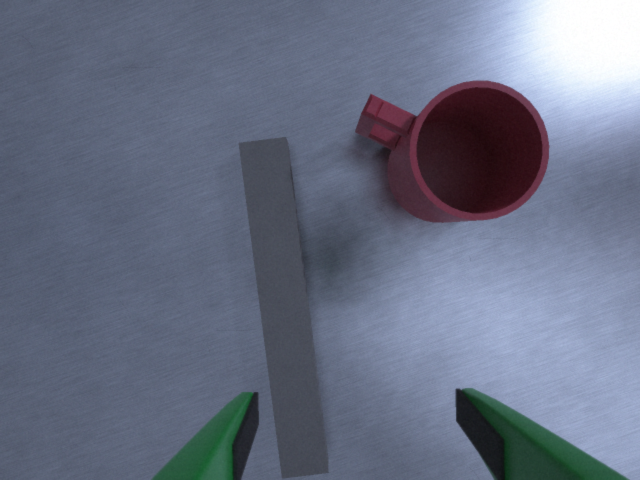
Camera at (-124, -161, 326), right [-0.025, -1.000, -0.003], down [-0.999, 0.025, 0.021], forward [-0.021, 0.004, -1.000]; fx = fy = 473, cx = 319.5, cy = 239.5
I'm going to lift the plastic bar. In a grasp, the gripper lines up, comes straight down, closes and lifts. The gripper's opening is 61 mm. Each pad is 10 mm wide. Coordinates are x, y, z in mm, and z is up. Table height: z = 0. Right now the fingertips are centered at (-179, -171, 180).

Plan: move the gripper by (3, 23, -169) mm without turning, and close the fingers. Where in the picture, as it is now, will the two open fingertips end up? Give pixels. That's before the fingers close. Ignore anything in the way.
(257, 309) and (348, 308)

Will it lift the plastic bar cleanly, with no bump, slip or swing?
Yes.

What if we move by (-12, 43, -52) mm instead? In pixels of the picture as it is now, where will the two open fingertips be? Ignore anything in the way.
(174, 392) and (319, 390)

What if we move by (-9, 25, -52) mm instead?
(215, 383) and (360, 381)
